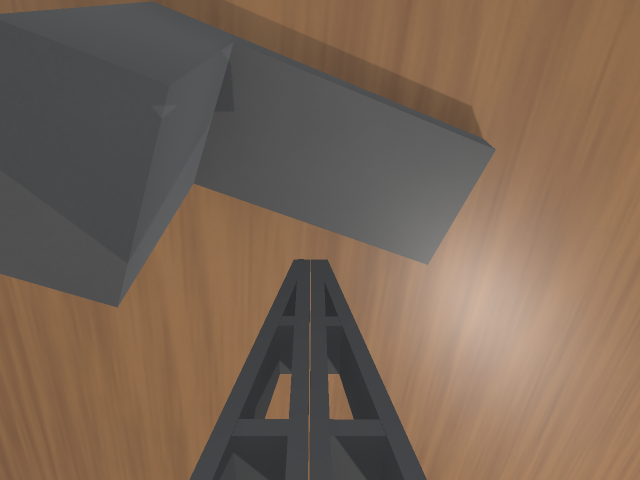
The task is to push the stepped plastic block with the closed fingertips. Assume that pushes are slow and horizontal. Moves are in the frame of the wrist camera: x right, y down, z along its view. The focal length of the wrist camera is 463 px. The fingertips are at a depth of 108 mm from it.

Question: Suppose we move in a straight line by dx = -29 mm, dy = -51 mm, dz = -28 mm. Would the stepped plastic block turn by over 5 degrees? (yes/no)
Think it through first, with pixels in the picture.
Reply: The push goes from [310, 279] to [138, 0].
In the picture, it goes mostly up.
The center of mass is at [220, 139]. Projected to the push's height, it's at [199, 172].
The push's line passes right of the center of mass.
Pushing up, right of the center of mass, turns it counterclockwise.
Answer: yes

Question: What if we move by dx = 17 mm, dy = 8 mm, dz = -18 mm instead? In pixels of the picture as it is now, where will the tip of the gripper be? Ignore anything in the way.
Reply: [397, 328]
